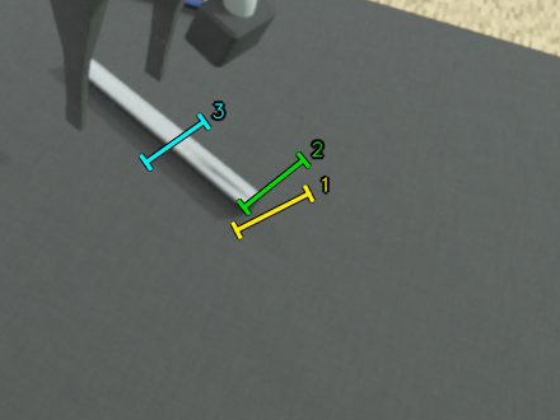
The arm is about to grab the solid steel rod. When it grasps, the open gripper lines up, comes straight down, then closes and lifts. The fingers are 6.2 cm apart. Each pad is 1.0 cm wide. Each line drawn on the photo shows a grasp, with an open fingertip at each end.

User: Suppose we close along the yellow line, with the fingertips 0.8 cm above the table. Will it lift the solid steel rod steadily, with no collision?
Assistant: No
